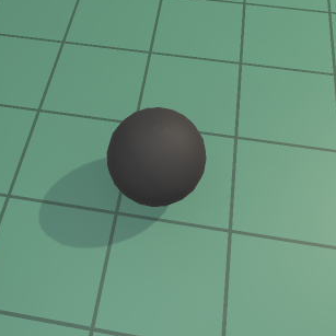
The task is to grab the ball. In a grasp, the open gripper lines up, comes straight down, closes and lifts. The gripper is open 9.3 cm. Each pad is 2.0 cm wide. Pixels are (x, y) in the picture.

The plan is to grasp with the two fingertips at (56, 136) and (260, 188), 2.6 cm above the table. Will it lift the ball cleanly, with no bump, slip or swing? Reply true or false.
true
